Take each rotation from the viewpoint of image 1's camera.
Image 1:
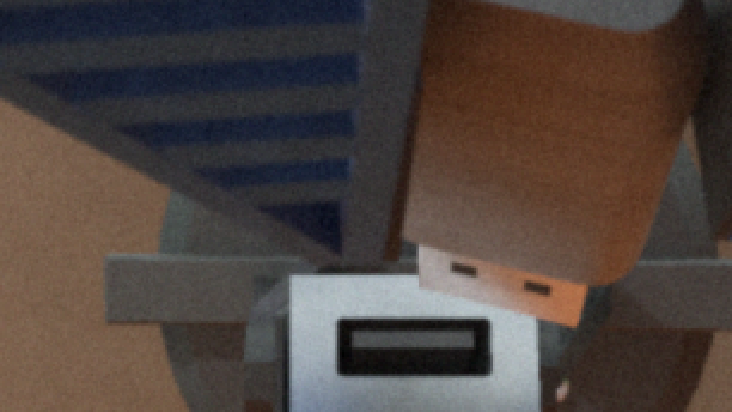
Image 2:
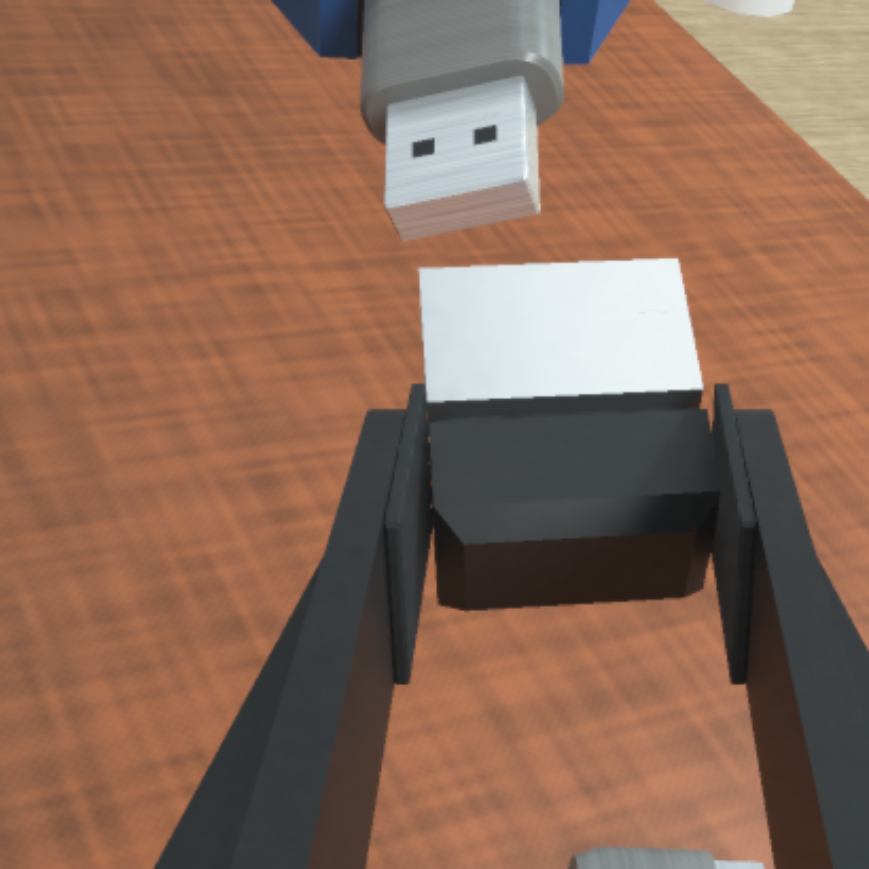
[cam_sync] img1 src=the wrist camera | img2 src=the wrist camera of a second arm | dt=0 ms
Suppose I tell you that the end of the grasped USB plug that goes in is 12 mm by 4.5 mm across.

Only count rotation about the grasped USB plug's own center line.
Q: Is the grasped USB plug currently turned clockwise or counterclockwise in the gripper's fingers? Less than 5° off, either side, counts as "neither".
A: clockwise
